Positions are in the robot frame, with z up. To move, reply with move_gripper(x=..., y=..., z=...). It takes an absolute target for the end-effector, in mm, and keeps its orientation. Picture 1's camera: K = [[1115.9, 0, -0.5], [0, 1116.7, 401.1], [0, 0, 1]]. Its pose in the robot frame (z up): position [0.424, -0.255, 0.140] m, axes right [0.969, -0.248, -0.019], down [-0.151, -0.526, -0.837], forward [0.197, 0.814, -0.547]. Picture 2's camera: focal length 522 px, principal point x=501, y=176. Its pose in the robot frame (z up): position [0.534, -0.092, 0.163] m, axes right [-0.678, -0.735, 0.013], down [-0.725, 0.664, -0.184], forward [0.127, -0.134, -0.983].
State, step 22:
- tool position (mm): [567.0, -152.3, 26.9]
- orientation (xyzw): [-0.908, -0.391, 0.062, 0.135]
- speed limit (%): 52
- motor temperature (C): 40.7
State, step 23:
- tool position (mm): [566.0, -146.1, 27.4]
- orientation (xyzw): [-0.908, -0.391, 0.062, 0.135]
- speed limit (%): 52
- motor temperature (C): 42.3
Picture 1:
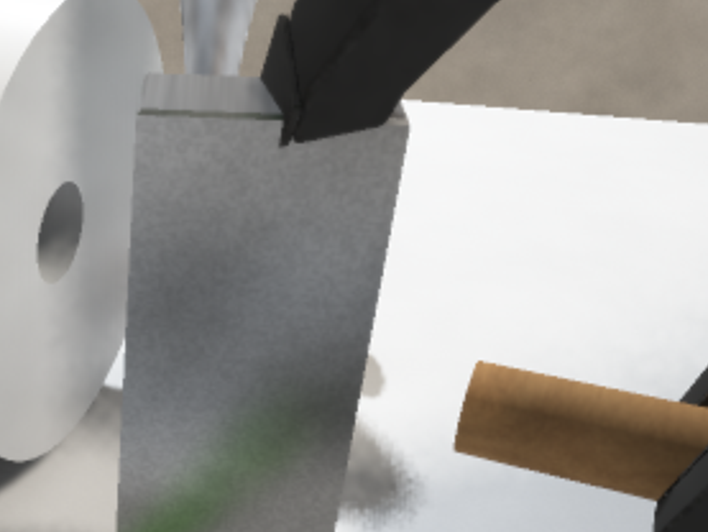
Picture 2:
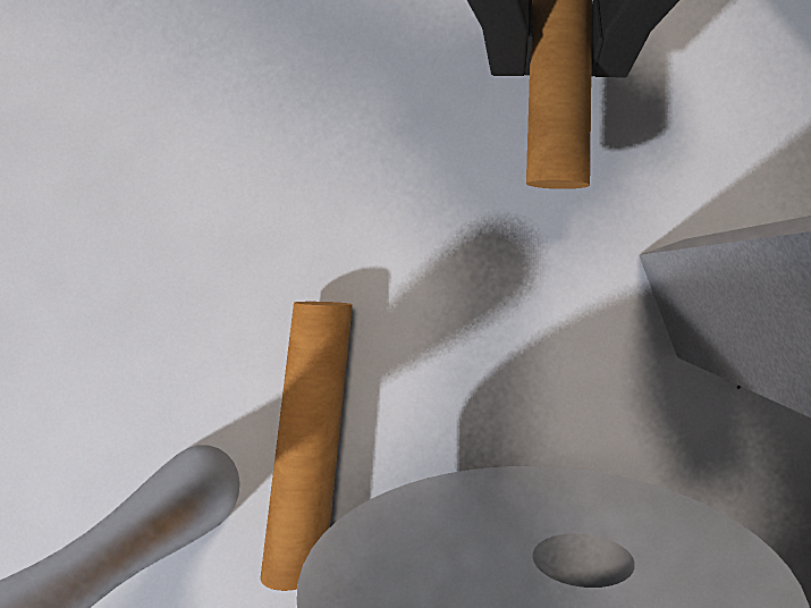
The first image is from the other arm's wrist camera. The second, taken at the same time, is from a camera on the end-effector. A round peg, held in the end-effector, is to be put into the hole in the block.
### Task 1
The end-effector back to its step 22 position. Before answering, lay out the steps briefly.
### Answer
Now at [566.0, -146.1, 27.4]
Move by [1.0, -6.2, -0.5]
x: 566.0 + 1.0 = 567.0
y: -146.1 - 6.2 = -152.3
z: 27.4 - 0.5 = 26.9
Final answer: move_gripper(x=567.0, y=-152.3, z=26.9)

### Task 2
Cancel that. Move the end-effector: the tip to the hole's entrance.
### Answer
move_gripper(x=508.7, y=-95.1, z=44.8)

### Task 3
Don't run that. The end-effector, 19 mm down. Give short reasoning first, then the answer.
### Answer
Now at [566.0, -146.1, 27.4]
Move by [0.0, 0.0, -19.0]
x: 566.0 + 0.0 = 566.0
y: -146.1 + 0.0 = -146.1
z: 27.4 - 19.0 = 8.4
Final answer: move_gripper(x=566.0, y=-146.1, z=8.4)

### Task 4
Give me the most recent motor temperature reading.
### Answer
42.3 C
